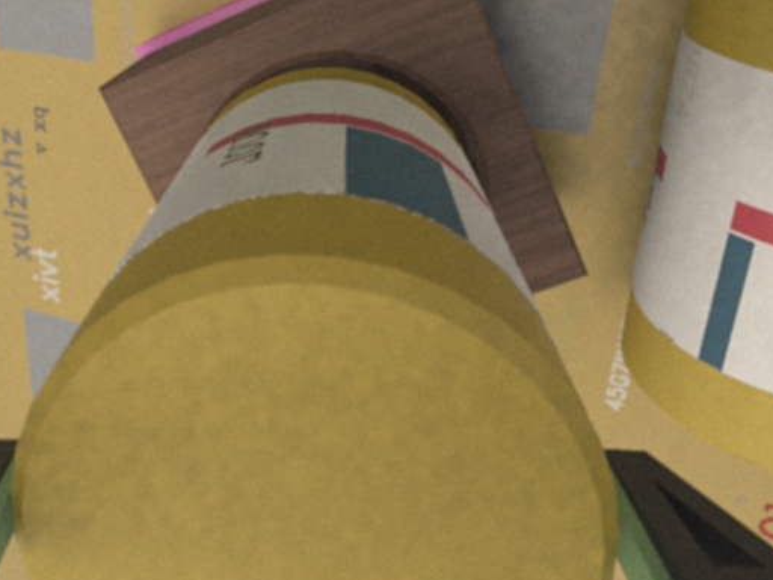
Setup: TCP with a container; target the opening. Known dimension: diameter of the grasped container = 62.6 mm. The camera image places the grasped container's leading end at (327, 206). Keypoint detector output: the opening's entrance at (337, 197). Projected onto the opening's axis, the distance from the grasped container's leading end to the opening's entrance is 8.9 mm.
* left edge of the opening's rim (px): (199, 182)
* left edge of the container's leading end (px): (195, 193)
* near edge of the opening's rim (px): (351, 60)
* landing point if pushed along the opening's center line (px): (329, 192)

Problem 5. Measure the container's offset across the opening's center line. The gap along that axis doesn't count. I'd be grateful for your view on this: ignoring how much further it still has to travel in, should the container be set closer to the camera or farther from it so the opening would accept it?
farther

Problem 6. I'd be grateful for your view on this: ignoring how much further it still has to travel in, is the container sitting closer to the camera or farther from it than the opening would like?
closer
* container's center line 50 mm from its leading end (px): (319, 319)
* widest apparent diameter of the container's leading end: 268 px
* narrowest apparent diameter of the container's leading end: 251 px

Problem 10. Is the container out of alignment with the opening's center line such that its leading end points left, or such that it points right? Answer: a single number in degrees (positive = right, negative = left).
-1

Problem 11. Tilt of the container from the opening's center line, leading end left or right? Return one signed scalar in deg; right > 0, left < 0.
-1
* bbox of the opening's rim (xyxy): [200, 59, 480, 323]
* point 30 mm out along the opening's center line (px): (333, 252)
